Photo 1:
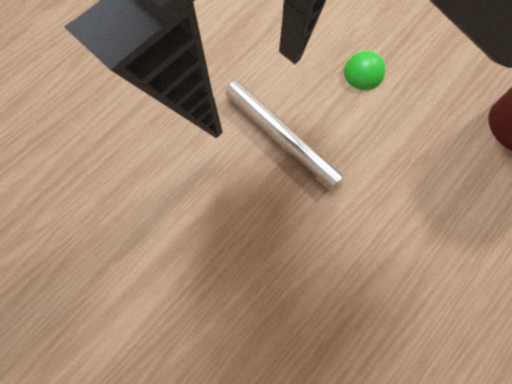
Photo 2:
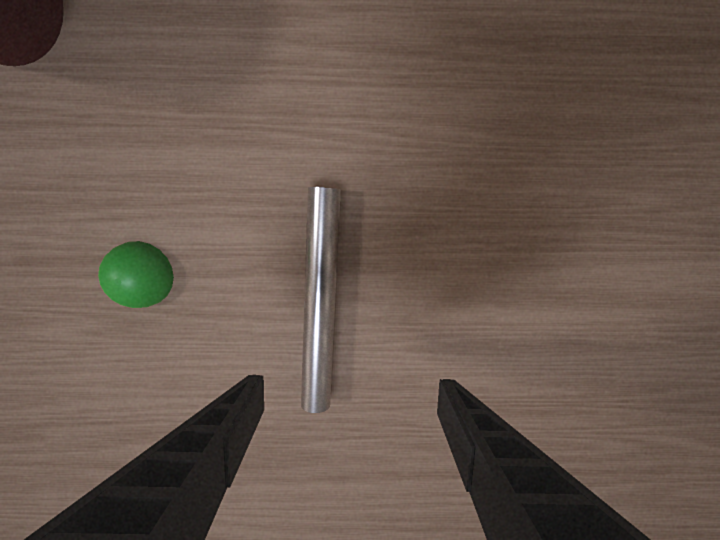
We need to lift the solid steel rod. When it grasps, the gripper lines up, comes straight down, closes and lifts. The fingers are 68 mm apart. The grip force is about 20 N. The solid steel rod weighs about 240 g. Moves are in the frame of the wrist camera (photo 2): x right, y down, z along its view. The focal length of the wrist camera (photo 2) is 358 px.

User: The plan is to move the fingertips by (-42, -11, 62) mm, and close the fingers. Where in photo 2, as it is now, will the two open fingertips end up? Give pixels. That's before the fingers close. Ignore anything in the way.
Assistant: (218, 336) and (339, 338)

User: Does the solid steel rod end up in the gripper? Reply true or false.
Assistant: false
